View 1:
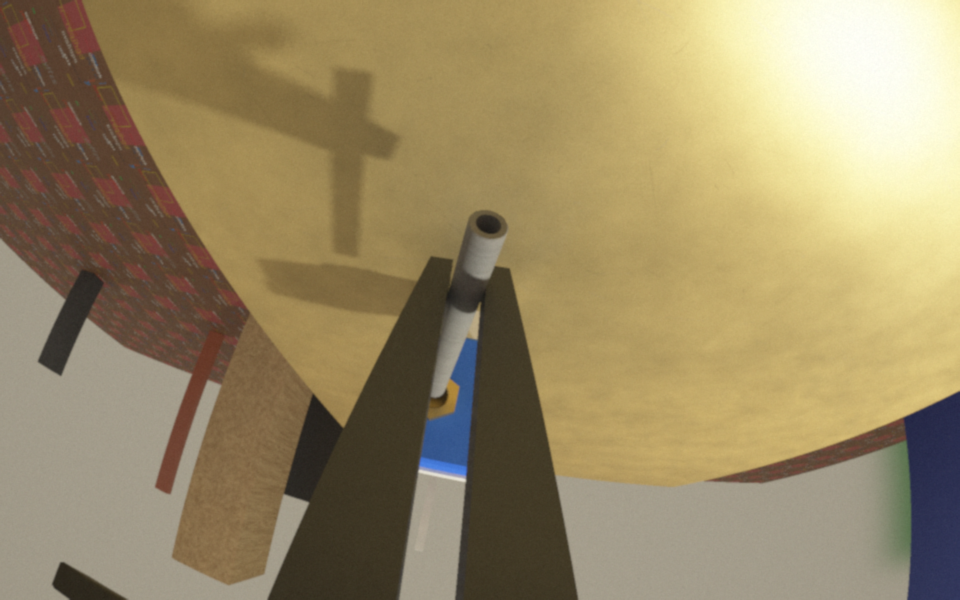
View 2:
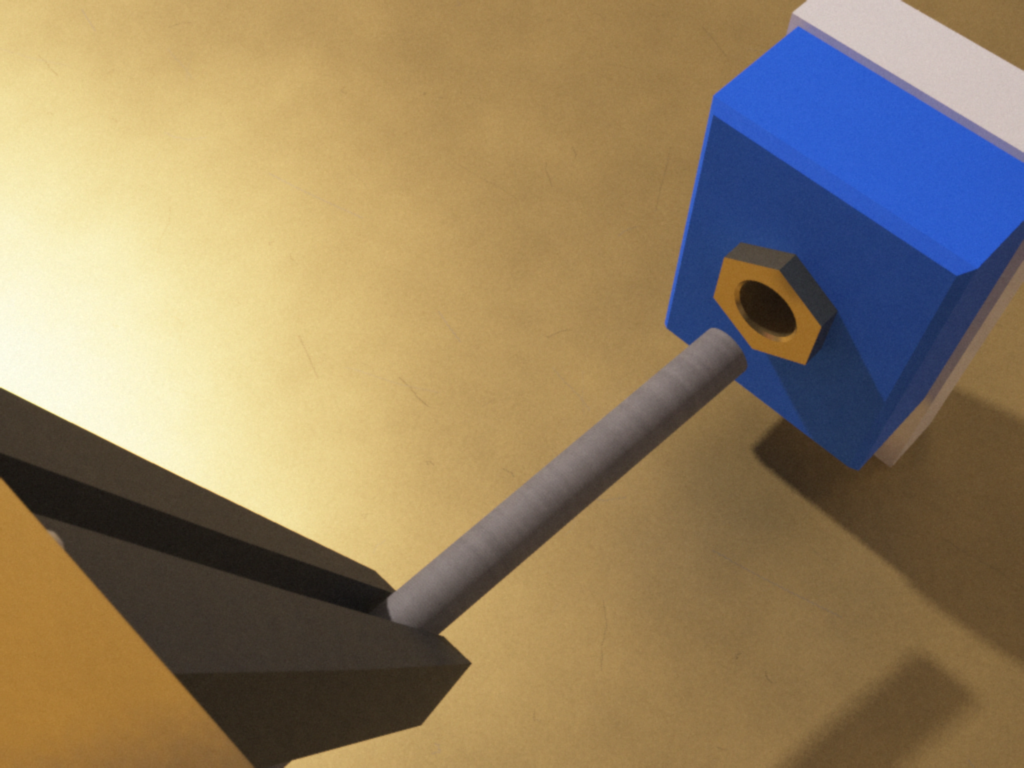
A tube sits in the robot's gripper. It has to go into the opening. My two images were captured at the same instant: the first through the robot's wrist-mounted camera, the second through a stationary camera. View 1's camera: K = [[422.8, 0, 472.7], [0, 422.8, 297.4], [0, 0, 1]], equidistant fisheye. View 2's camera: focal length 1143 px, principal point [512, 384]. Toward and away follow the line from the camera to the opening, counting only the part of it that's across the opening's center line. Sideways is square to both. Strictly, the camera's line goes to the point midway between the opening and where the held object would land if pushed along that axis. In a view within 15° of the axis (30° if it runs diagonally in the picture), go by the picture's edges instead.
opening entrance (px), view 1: [434, 394]
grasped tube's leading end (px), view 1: [434, 387]
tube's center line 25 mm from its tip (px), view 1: [441, 365]
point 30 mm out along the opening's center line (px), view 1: [436, 374]
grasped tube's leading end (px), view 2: [726, 350]
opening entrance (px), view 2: [764, 311]
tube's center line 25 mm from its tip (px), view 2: [624, 436]
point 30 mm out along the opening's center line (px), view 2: [657, 414]
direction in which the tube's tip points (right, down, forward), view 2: [0.75, -0.60, 0.27]
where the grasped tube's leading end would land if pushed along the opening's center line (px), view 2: [766, 312]
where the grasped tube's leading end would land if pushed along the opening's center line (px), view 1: [434, 394]

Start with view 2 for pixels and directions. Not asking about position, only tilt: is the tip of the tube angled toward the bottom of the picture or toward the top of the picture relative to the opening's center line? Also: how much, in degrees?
3° down

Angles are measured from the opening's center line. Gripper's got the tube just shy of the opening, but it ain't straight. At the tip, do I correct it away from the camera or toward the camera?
Away
